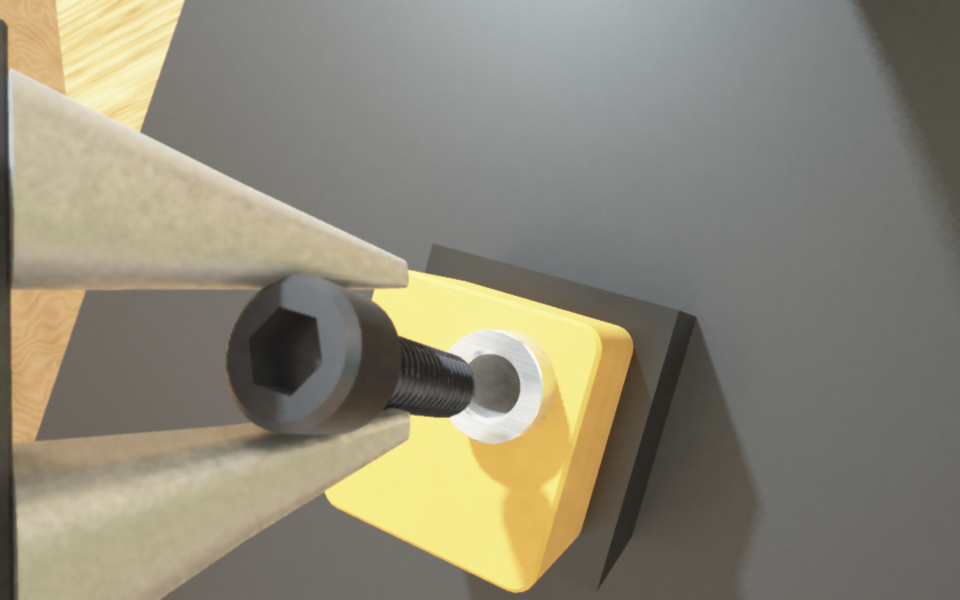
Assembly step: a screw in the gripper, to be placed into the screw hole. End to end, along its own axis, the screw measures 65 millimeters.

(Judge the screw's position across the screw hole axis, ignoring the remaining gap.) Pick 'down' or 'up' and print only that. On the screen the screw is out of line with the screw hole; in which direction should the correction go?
down
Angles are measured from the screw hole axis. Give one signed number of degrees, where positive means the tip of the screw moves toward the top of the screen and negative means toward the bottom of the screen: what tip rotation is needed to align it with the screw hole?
7.7
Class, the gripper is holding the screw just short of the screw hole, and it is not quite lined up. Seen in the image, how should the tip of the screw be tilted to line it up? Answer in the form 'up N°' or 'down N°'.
up 7.7°
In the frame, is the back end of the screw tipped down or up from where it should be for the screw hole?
up
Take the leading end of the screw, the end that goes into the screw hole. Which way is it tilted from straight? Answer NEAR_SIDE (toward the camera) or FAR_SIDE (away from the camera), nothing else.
FAR_SIDE
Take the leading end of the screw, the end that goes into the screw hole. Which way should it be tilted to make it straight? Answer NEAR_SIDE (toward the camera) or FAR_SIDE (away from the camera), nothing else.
NEAR_SIDE
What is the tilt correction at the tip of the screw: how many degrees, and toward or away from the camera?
4.3° toward the camera
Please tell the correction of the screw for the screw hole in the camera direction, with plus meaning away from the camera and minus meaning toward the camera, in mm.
-3.6 mm
